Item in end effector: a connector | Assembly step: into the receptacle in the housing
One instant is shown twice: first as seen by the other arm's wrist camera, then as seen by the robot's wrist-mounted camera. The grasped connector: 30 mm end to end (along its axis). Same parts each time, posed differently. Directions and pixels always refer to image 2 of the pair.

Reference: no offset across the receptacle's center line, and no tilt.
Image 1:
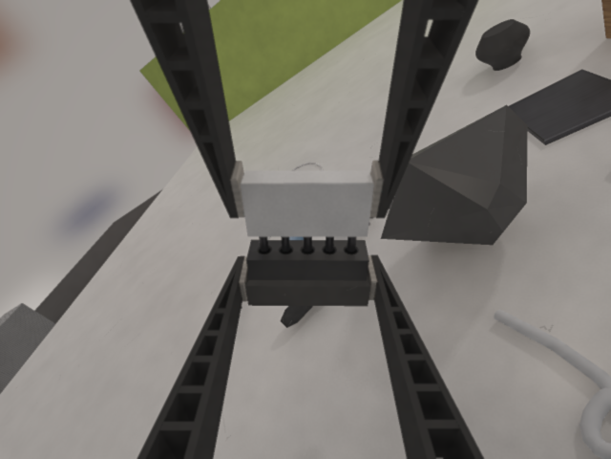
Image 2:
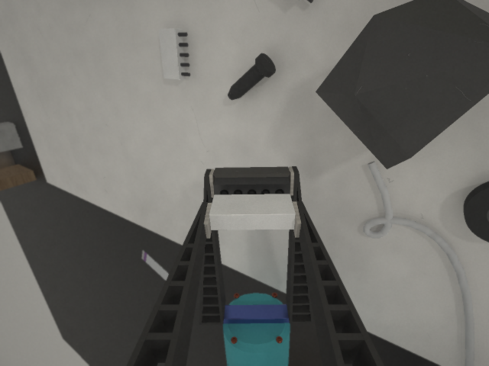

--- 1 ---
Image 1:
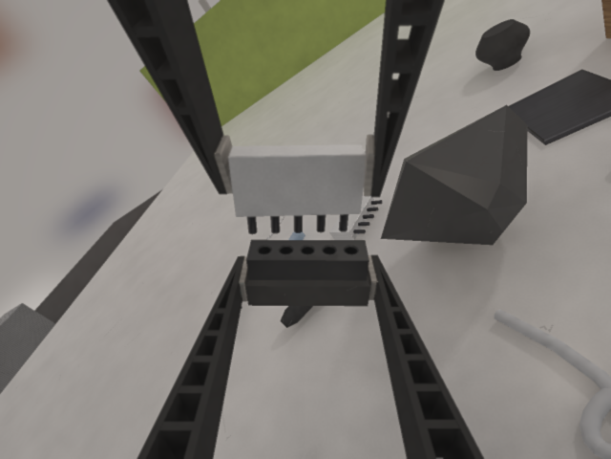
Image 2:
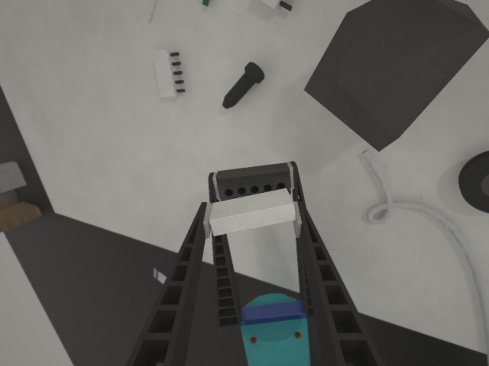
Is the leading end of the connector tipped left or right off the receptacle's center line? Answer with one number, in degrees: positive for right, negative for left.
-1
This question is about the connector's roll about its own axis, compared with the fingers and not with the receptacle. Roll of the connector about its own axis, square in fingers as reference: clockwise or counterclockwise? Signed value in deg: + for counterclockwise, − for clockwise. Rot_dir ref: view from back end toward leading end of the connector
11
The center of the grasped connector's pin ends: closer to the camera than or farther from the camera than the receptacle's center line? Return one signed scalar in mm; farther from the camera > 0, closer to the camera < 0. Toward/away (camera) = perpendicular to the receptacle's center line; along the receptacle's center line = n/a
0
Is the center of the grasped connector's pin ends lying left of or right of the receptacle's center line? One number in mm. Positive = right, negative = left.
-3
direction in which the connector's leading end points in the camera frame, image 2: [-0.03, -0.35, 0.94]

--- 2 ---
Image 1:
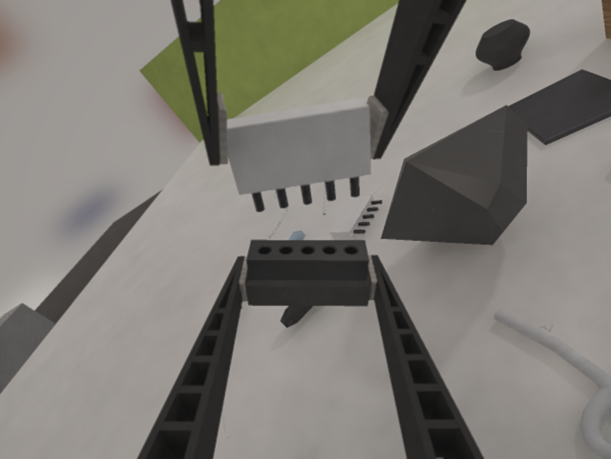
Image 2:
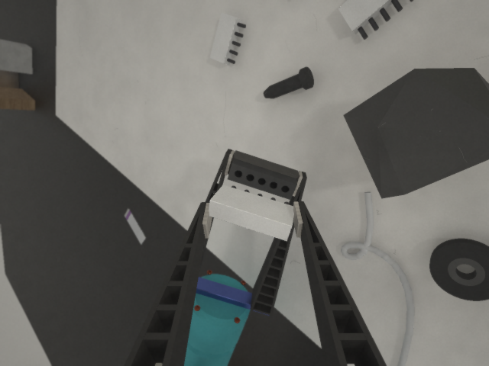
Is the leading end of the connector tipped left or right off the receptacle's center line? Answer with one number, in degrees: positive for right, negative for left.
7
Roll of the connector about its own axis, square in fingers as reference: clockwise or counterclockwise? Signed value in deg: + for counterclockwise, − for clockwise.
-14
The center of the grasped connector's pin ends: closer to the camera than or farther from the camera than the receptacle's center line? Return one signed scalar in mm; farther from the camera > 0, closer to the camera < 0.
0
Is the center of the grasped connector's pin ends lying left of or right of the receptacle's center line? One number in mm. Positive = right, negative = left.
0
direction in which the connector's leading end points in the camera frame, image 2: [0.24, -0.37, 0.90]
